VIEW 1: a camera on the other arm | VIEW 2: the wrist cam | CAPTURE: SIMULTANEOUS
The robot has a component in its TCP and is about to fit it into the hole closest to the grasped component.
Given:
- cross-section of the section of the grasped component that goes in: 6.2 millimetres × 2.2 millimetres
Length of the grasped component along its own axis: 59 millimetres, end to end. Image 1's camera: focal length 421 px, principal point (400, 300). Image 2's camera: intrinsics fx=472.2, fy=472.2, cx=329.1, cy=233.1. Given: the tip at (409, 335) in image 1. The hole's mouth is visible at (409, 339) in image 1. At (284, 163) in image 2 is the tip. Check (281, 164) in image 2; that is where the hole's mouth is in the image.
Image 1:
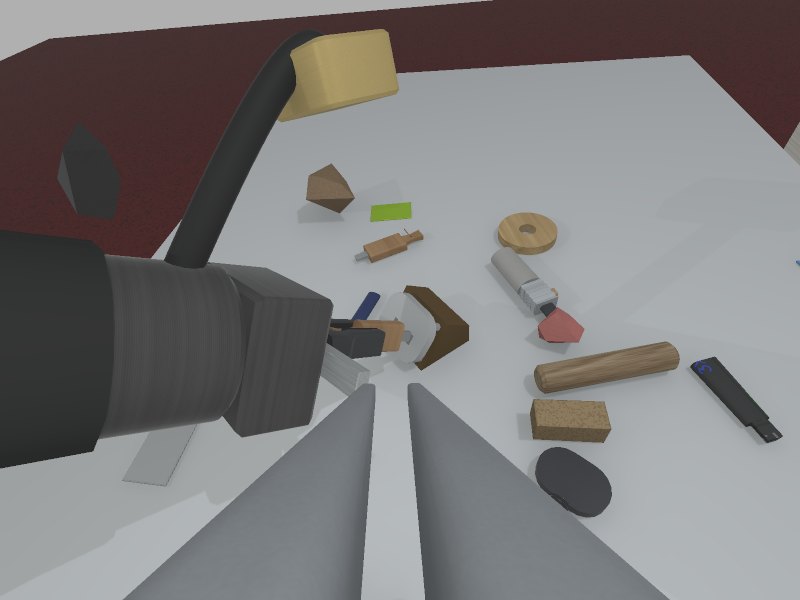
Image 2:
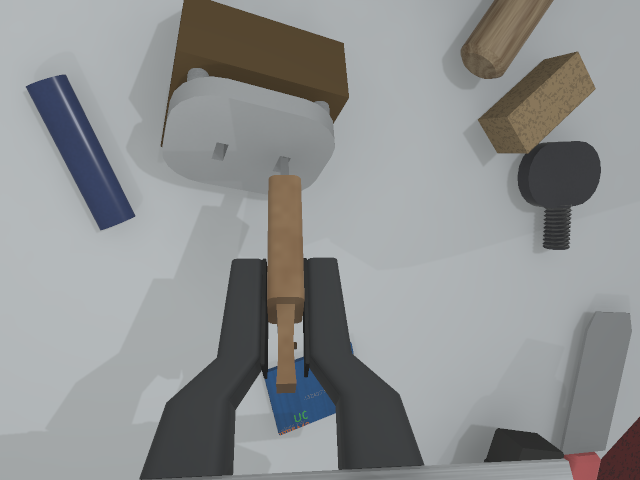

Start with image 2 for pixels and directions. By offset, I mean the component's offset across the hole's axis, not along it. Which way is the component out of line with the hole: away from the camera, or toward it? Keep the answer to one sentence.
It is out of line toward the camera.
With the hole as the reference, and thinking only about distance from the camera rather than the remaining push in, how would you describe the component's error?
Closer to the camera than the target
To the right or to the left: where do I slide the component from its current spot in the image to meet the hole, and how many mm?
To the left, 1 mm
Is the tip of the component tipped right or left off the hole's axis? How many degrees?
0°
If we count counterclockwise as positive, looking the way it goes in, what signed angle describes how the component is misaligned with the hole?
18°
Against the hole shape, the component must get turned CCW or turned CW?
CW
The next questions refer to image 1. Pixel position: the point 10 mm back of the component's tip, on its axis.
(397, 335)
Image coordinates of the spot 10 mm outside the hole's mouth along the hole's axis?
(397, 339)
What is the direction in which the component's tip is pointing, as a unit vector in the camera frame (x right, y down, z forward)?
[0.72, 0.05, 0.69]
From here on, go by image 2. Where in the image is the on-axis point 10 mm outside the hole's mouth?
(281, 195)
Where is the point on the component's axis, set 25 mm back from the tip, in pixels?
(285, 246)
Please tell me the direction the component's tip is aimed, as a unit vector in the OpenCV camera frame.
[-0.05, -0.87, 0.49]
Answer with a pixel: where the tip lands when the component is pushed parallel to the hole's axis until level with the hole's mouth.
(284, 158)
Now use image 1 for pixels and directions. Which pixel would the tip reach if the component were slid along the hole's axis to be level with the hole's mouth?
(411, 335)
